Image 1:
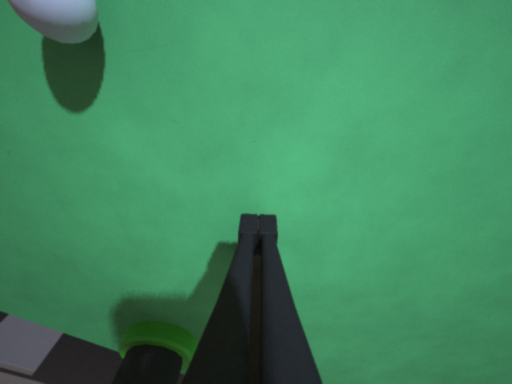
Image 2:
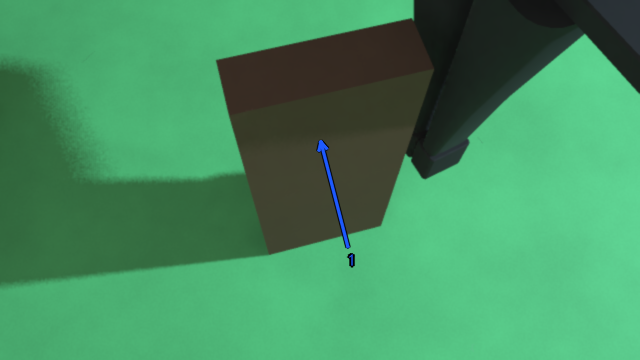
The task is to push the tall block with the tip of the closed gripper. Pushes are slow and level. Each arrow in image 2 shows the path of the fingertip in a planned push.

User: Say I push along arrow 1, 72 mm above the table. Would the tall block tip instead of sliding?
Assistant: Yes.

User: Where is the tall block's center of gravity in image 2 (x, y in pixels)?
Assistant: [322, 167]
